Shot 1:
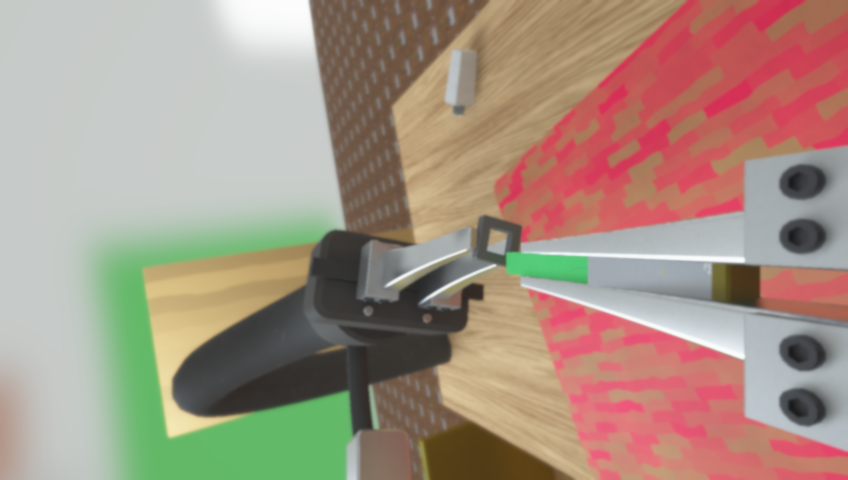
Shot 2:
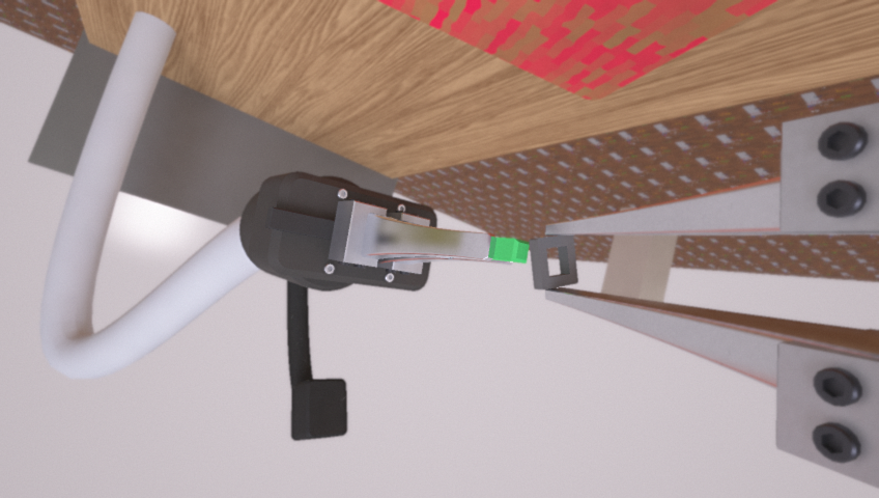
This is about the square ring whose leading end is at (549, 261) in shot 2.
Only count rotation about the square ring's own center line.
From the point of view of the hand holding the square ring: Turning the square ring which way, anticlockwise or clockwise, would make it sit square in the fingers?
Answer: clockwise
